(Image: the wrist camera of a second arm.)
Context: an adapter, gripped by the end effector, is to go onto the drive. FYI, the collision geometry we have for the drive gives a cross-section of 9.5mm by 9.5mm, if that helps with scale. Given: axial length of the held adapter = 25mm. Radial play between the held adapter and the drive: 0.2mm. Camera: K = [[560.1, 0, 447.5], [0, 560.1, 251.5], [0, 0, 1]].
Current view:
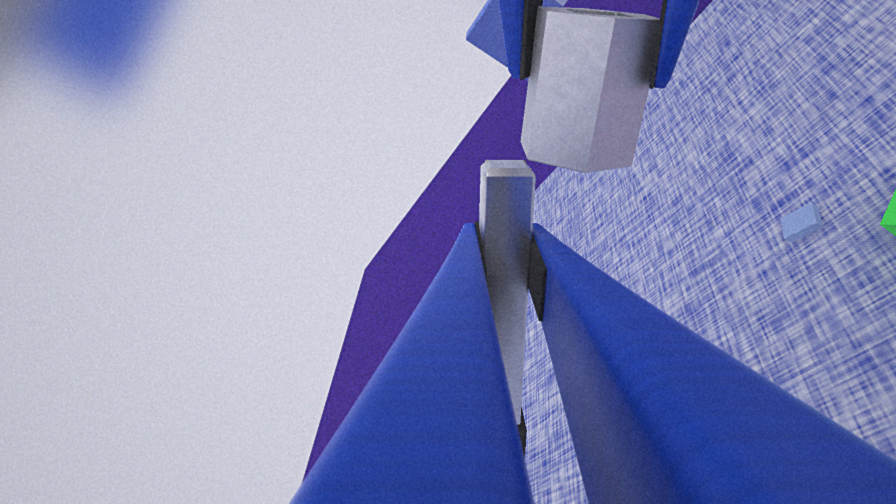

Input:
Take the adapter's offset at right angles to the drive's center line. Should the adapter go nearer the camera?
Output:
Yes

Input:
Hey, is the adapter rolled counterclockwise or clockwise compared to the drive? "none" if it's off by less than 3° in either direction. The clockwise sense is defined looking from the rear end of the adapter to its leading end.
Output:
none

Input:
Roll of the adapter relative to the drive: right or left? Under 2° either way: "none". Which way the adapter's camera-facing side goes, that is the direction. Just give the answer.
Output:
none

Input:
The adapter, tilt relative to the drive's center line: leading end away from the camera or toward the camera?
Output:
Away

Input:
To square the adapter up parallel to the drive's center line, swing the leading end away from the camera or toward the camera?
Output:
Toward

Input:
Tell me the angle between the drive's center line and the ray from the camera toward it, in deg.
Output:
78

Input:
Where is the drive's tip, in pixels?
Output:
(507, 163)

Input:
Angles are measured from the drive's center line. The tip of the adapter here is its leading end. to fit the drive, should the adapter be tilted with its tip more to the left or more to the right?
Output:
right

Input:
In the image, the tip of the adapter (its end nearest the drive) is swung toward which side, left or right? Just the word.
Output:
left

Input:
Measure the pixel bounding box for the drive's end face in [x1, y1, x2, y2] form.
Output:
[485, 159, 531, 168]

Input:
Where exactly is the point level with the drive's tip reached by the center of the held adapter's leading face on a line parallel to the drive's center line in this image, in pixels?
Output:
(572, 161)

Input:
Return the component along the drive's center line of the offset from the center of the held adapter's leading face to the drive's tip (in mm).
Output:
1.3

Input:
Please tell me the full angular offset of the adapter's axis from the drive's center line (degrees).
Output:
7
